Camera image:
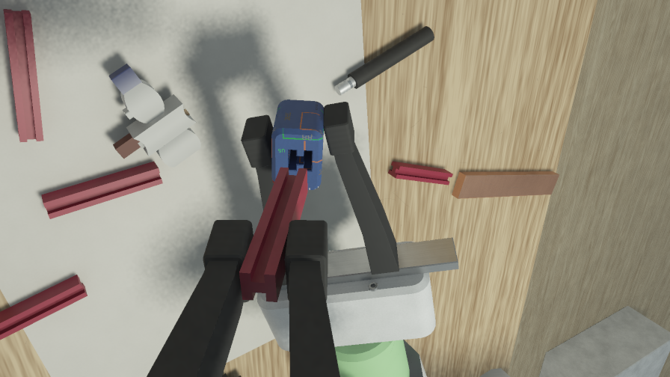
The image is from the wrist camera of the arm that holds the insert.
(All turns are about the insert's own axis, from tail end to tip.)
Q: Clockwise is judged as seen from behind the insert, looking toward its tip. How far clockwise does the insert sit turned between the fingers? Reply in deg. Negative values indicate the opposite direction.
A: 0

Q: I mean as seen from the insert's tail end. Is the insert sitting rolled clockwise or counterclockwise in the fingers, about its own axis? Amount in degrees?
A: 0 degrees
